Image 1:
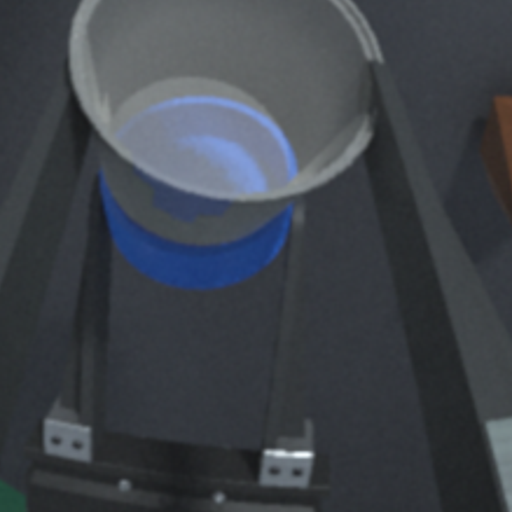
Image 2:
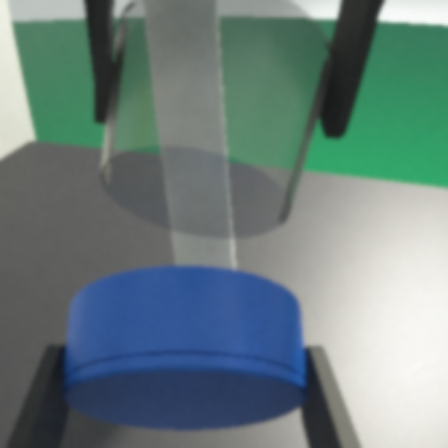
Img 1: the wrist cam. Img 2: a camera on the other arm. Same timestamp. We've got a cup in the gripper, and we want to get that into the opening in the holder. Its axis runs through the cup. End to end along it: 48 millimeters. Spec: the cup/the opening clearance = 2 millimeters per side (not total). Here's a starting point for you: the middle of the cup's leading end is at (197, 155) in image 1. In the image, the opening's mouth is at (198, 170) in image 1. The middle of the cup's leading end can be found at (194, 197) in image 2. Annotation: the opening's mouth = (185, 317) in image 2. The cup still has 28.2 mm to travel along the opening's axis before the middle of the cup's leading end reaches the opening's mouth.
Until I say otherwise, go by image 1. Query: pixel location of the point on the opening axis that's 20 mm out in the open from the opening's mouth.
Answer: (197, 131)
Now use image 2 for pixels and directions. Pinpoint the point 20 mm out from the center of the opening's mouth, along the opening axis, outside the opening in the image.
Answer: (185, 250)
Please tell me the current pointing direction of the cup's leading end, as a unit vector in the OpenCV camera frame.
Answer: [-0.20, 0.88, -0.44]
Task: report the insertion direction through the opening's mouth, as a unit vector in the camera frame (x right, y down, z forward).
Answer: [-0.02, 0.83, -0.55]
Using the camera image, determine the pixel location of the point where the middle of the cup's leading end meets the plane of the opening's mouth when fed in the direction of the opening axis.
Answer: (194, 295)
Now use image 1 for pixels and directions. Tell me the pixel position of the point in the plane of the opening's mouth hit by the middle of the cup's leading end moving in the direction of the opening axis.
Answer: (199, 209)
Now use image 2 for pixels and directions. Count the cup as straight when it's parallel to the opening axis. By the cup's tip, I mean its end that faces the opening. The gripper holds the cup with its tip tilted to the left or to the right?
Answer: The tip is tilted to the left.
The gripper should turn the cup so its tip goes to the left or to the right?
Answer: So the tip goes to the right.
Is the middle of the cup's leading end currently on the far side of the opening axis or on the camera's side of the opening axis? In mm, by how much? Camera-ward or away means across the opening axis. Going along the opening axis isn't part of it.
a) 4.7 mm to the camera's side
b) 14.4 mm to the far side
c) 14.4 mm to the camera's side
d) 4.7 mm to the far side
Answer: c
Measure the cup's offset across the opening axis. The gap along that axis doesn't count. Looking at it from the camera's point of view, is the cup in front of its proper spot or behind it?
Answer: front
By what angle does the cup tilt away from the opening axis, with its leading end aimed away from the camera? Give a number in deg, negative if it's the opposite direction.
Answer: 6.7
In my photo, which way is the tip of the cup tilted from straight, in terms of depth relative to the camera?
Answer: Away from the camera
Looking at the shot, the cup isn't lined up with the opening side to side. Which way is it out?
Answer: Right
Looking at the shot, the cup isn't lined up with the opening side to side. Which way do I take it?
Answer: Left
